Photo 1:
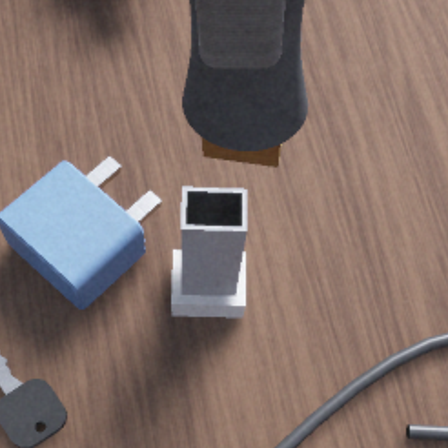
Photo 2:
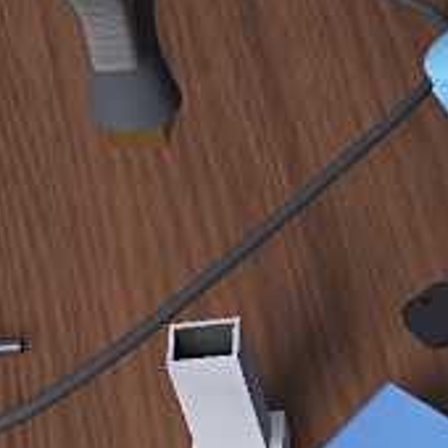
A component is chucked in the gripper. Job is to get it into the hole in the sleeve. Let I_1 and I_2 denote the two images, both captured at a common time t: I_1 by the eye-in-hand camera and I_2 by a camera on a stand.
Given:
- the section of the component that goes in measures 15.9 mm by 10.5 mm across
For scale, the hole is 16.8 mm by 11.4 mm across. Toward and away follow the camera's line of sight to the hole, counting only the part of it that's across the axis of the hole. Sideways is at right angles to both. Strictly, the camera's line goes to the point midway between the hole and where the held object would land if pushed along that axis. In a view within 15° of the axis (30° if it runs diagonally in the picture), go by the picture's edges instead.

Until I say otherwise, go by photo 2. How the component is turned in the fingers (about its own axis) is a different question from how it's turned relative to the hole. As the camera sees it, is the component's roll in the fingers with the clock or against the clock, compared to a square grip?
with the clock
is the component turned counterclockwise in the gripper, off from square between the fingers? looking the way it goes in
no
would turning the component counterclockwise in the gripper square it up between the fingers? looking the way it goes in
yes
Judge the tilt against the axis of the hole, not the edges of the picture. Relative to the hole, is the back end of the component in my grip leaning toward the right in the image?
Yes
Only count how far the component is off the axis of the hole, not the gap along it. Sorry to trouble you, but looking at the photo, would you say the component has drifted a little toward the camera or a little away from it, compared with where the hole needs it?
away
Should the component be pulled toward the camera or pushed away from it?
pulled
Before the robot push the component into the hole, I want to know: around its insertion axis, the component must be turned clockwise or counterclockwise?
Counterclockwise
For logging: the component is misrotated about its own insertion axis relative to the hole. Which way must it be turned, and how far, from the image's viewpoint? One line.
counterclockwise 9.4 degrees
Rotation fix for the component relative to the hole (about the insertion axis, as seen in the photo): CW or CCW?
CCW
